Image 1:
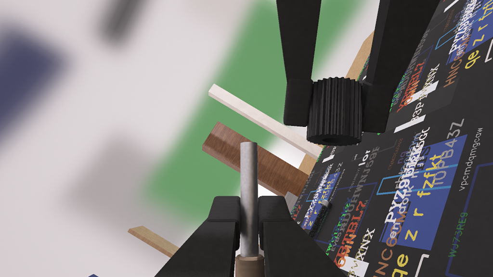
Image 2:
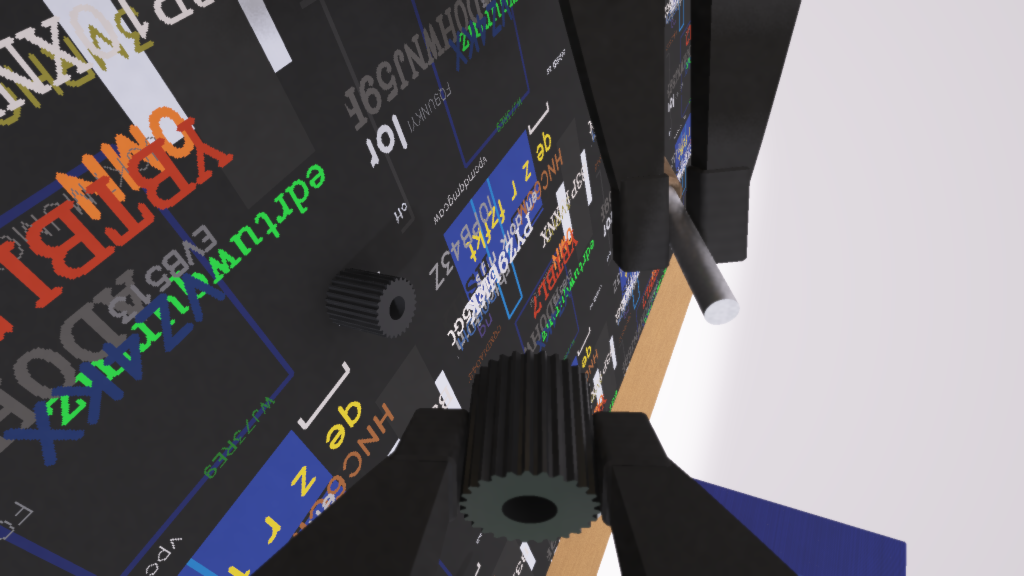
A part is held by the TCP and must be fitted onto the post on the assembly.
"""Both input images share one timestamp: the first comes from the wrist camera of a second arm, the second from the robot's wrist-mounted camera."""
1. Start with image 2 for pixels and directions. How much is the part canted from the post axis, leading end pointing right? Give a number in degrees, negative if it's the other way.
6
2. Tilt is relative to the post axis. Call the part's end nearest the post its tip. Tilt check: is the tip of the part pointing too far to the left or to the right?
right
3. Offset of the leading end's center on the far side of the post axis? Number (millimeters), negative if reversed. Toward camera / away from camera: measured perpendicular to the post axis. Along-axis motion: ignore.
2
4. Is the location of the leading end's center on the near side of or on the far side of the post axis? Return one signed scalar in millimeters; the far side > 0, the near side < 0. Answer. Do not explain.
2
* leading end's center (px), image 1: [333, 140]
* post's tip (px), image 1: [248, 143]
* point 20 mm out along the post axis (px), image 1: [248, 88]
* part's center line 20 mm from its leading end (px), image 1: [334, 90]
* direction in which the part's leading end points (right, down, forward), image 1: [-0.10, 0.97, -0.22]
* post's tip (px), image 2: [721, 312]
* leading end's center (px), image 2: [530, 389]
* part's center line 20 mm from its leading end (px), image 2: [529, 501]
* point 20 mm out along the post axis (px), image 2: [774, 413]
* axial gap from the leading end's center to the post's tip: 3 mm
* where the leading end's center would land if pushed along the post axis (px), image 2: [529, 375]
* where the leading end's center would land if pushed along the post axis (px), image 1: [333, 148]
